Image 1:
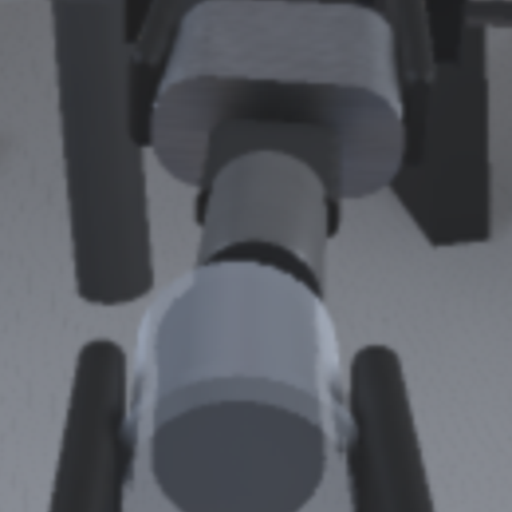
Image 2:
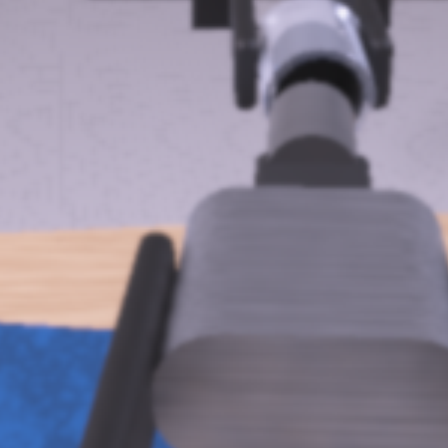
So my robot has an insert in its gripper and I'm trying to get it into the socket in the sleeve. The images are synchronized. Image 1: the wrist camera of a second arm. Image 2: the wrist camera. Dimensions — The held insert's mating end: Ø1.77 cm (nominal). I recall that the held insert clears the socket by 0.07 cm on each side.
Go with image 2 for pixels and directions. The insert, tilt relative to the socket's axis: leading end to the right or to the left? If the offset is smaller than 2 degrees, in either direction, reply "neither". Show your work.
Leading end at (311, 119)
50 mm back along its center line: (313, 262)
If it were straight, that would be at (342, 277)
The difference has a component of 24.7 px to the left
At about 6.28 px/mm, that's 24.7 / 6.28 = 3.9 mm
Its back end leans asin(3.9 / 50) = 4° that way, so its leading end points to the right
Answer: right
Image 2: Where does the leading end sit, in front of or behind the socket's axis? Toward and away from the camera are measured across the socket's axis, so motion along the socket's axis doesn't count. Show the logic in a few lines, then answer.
Image 2: leading end at (311, 119), socket at (319, 99)
Image 1: leading end at (257, 295), socket at (236, 348)
Let g be the gap along the axis, d the offset away from image 2's camera, and s the offset to the right in image 2
s ≈ -2.6 mm
In image 2 it looks 3.8 mm out along the axis: 0.49 g + 0.87 d + 0.01 s = 3.8
In image 1 it looks 6.7 mm out along the axis: 0.55 g - 0.81 d + 0.21 s = 6.7
Solving: g = 10.7 mm, d = -1.7 mm
Answer: in front
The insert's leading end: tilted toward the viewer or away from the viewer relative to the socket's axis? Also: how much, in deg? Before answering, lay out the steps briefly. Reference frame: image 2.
Leading end at (311, 119)
50 mm back along its center line: (313, 262)
If it were straight, that would be at (342, 277)
The difference has a component of 19.8 px toward the viewer
At about 5.13 px/mm, that's 19.8 / 5.13 = 3.9 mm
Its back end leans asin(3.9 / 50) = 4° that way, so its leading end points away from the viewer
Answer: 4 degrees away
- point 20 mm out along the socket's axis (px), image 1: (234, 266)
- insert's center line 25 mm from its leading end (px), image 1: (268, 199)
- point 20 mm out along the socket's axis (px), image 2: (330, 147)
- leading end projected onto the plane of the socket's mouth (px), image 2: (306, 95)
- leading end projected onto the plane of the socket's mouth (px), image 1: (259, 342)
